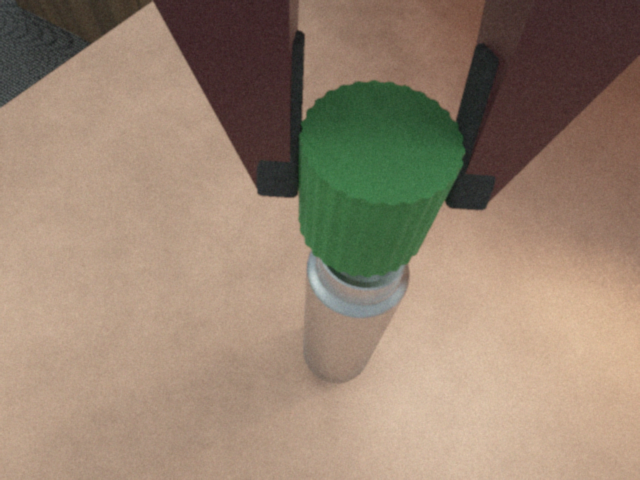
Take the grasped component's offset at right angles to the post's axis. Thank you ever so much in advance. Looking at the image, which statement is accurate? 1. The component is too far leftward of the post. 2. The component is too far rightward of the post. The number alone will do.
1
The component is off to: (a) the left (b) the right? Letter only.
a
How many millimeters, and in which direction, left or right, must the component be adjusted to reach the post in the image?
2 mm, right
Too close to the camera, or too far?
Too close.
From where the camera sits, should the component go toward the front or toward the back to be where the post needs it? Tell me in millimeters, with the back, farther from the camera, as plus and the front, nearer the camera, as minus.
+1 mm
